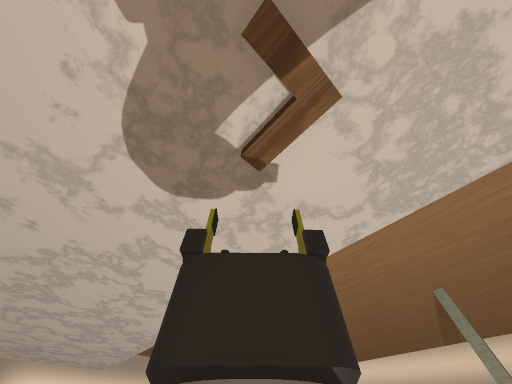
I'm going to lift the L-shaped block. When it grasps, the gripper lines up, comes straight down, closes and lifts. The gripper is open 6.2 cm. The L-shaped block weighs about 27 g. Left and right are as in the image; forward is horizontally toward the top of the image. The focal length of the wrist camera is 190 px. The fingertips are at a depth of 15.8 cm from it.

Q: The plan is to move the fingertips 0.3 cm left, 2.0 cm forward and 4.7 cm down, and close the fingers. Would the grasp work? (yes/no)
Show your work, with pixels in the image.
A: Open fingertips: (220, 164) and (284, 165)
Their height above the table: 0.9 cm
Way in: clear.
The fingers overlap it by 0.4 cm from their tips.
They meet a corner or a slope.
That's too steep for friction to hold.
Answer: no
